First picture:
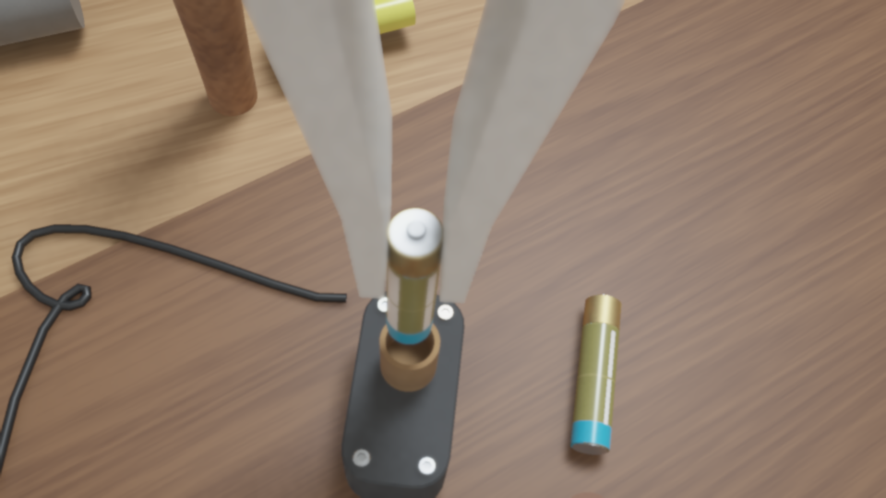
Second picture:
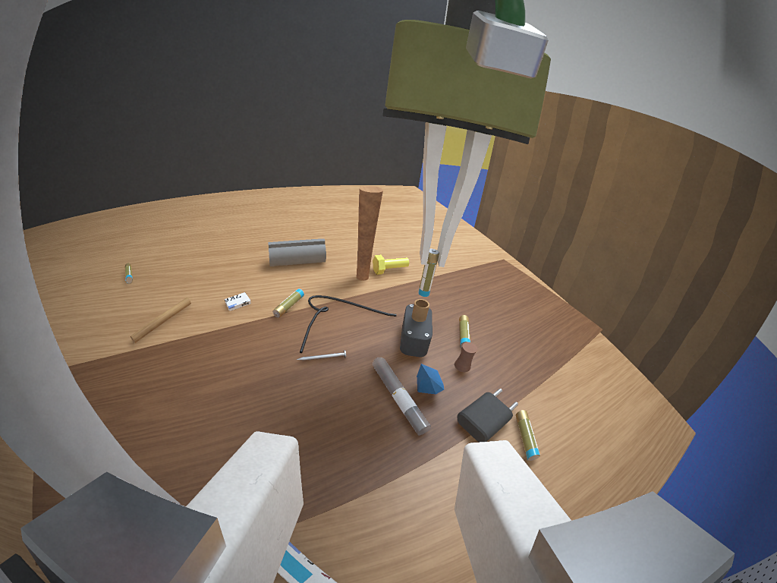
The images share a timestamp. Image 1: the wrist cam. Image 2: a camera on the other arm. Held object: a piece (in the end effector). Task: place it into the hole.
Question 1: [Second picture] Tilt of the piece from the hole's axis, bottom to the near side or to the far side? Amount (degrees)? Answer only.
0 deg
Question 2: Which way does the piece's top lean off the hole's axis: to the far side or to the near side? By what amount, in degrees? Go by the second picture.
0 deg
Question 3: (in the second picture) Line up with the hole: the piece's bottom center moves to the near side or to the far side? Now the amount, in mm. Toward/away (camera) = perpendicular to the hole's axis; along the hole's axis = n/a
0.1 mm to the near side
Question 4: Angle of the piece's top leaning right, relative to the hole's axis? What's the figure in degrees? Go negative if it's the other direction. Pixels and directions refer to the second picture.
0
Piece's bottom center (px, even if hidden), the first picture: (409, 323)
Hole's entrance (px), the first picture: (409, 341)
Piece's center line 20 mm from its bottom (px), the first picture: (412, 286)
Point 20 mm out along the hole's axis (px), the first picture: (411, 308)
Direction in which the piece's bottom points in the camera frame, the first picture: [-0.06, 0.46, 0.89]
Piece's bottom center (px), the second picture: (423, 293)
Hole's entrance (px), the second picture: (422, 303)
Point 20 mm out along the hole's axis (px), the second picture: (426, 285)
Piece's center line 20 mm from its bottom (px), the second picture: (428, 275)
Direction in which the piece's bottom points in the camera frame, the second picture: [-0.13, 0.83, 0.55]
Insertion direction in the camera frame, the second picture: [-0.12, 0.83, 0.55]
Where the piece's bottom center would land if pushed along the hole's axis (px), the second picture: (421, 303)
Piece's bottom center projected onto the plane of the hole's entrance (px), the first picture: (408, 340)
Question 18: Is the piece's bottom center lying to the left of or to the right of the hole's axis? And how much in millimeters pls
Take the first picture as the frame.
0.4 mm left
